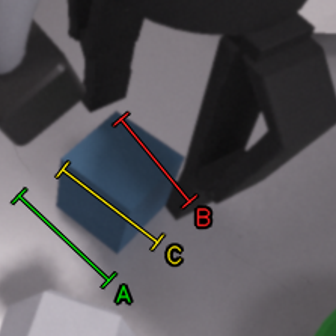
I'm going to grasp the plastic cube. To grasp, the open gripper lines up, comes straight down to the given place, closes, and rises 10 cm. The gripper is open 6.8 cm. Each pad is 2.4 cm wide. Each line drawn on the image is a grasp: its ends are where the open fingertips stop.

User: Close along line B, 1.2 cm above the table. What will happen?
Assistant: It slips out as the fingers close.
